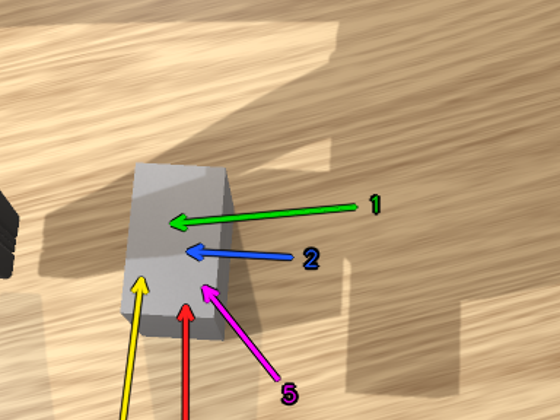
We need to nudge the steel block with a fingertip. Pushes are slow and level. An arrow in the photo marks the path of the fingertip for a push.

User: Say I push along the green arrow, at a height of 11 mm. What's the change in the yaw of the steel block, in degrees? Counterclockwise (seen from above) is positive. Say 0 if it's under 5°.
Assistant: 25
